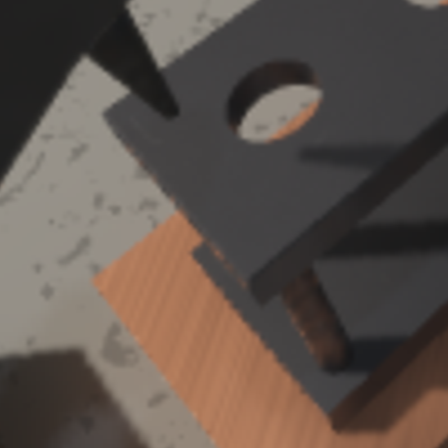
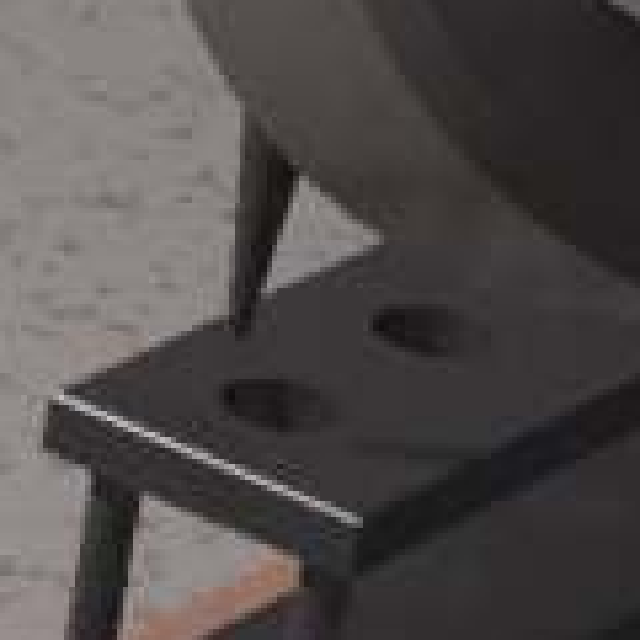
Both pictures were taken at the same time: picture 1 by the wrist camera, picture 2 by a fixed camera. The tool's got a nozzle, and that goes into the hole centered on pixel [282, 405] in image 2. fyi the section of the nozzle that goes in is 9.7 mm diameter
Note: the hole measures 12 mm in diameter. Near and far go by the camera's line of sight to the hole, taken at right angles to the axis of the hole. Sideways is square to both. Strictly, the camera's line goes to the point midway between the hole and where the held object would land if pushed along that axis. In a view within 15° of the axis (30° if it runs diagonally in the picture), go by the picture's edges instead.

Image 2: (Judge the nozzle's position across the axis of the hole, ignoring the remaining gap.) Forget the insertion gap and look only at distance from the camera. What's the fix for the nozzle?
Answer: Move it away from the camera.

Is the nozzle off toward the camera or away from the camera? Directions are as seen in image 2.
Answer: toward the camera

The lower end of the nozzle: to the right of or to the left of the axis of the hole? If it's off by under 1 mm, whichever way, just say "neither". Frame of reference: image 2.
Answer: left

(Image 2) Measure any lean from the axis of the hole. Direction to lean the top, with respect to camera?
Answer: Away from the camera.

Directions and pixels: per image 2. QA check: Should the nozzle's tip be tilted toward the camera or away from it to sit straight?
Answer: The tip should be tilted 7° toward the camera.
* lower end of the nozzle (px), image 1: [171, 112]
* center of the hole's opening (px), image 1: [273, 99]
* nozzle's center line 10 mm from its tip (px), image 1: [140, 74]
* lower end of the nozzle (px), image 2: [237, 333]
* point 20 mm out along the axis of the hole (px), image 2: [315, 210]
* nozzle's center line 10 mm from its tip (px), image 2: [255, 241]
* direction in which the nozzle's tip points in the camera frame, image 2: [-0.11, 0.84, 0.52]
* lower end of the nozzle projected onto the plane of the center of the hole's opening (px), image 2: [219, 436]
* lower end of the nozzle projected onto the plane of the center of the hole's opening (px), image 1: [198, 159]
